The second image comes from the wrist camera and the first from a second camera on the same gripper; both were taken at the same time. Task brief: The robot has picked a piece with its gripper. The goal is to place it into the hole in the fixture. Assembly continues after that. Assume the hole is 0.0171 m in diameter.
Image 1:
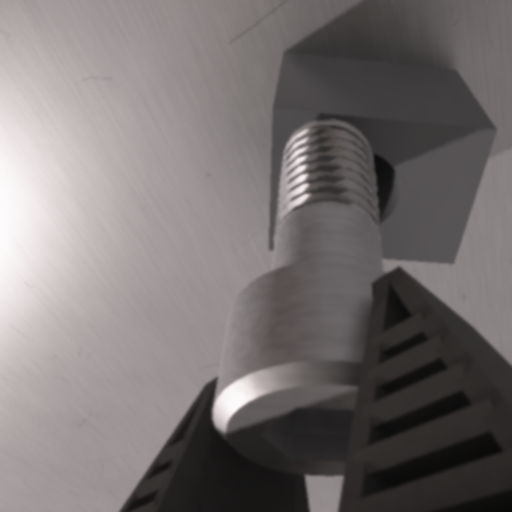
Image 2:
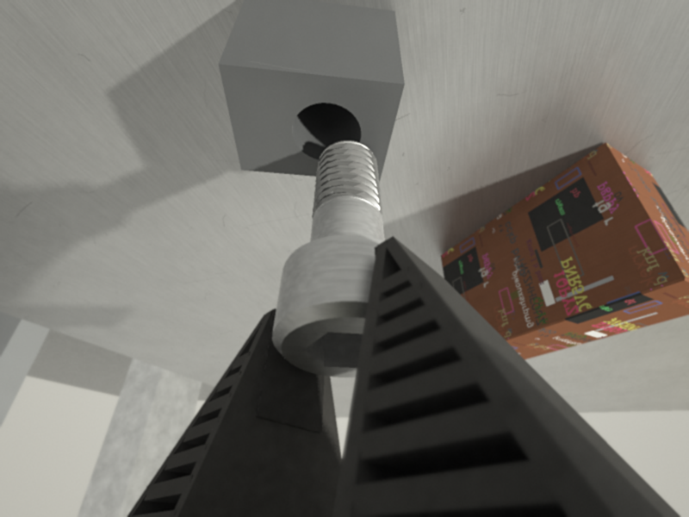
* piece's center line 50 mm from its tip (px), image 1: (327, 418)
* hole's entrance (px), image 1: (355, 193)
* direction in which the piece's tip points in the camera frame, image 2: [0.00, -0.76, 0.66]
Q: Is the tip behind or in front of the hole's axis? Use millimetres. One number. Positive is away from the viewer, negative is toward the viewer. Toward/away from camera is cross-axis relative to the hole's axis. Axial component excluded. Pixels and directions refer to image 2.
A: 8
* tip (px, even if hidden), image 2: (347, 166)
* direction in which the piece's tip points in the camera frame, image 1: [0.00, -0.76, 0.66]
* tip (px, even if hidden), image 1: (327, 158)
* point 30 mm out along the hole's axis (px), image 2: (319, 232)
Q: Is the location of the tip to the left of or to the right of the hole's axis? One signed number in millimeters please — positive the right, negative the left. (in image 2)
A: 6
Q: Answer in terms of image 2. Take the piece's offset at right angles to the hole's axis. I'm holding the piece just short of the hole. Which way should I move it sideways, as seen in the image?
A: Left.
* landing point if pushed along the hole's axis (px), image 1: (327, 152)
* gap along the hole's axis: 2 mm
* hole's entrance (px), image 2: (326, 134)
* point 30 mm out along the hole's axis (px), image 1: (366, 295)
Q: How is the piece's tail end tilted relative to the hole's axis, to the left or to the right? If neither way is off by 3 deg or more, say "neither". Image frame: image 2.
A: neither
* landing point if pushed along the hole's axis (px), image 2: (347, 160)
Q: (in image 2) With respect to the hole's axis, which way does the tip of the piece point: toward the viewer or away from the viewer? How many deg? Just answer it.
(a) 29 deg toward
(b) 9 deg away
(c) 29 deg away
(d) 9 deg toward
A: b
